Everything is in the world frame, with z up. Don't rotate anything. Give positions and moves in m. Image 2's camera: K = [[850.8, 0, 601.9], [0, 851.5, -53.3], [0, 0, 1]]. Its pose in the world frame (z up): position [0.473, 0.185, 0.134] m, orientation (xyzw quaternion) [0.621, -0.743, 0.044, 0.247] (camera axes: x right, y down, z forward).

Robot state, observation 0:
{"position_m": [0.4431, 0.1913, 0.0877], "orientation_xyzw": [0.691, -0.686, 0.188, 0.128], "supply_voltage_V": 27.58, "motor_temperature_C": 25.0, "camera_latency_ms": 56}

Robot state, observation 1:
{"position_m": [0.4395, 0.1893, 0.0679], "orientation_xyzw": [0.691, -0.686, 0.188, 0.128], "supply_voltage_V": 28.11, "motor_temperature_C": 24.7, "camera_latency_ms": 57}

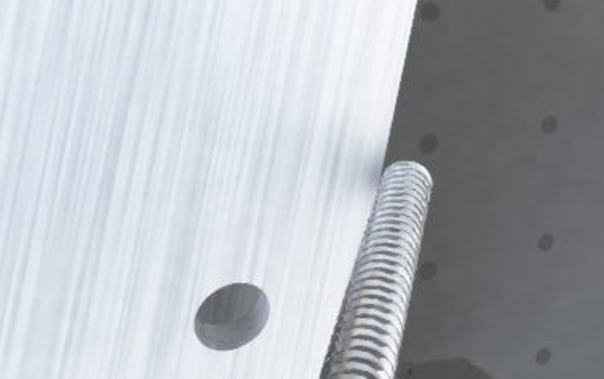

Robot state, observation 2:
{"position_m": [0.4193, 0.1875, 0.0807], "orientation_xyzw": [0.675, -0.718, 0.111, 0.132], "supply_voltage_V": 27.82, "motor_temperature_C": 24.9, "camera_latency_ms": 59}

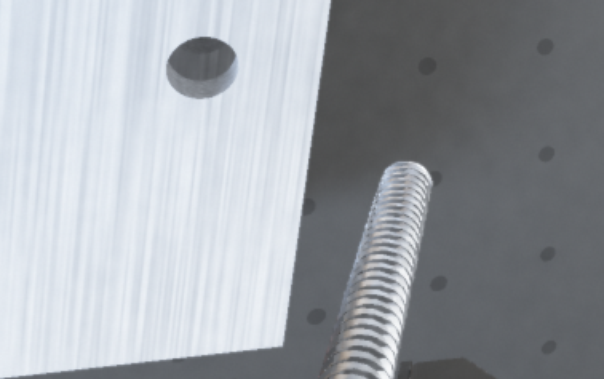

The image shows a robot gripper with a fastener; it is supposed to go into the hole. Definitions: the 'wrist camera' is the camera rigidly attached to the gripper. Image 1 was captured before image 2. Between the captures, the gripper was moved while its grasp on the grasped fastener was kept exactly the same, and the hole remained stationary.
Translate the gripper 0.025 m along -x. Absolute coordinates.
[0.3943, 0.1875, 0.0807]
